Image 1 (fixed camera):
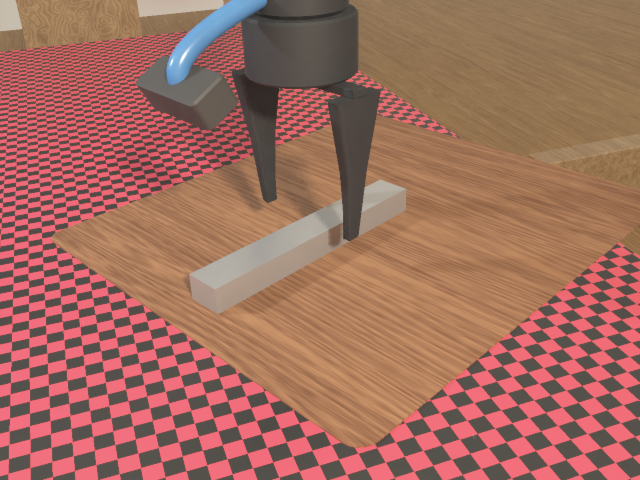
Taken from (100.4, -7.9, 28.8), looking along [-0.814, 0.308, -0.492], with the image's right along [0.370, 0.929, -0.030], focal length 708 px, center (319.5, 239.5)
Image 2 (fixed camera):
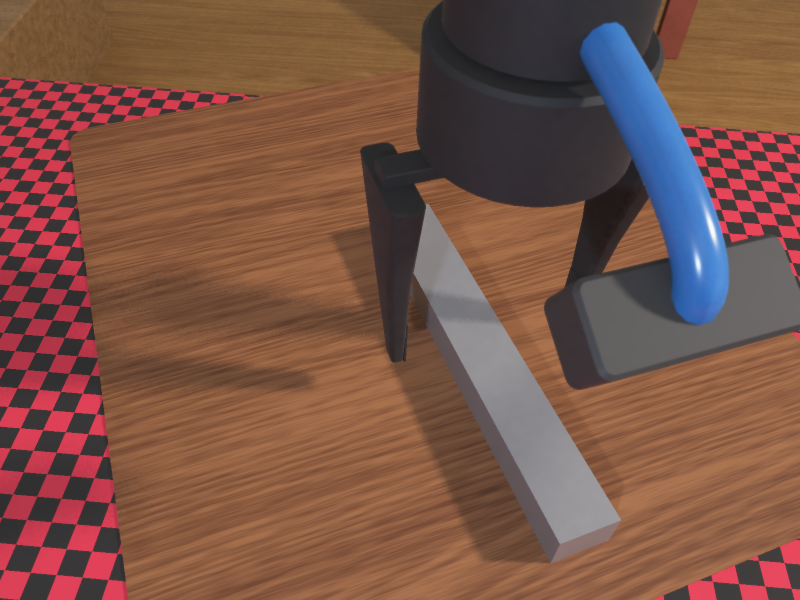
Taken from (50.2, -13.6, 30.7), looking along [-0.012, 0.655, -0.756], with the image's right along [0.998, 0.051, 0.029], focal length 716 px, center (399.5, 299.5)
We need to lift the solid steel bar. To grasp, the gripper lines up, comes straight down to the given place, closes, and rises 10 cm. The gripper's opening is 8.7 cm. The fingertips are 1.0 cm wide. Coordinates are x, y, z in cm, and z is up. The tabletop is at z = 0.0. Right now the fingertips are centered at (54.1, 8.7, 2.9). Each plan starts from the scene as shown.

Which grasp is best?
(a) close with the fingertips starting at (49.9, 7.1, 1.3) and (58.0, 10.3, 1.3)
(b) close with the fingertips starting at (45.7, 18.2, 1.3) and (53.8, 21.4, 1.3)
(a)
